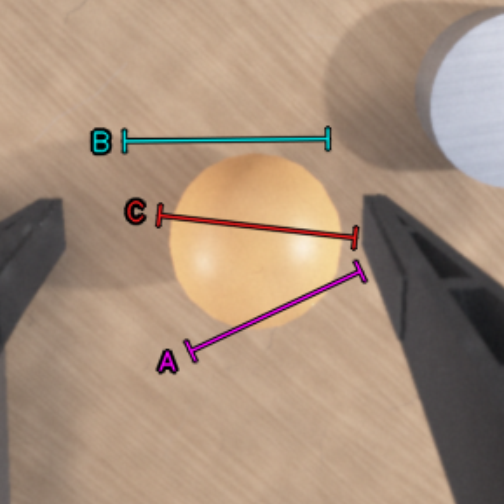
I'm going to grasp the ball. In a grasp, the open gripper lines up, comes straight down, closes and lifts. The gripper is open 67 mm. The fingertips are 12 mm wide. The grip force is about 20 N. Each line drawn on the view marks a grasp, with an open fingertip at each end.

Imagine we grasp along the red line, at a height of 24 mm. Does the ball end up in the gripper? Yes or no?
Yes
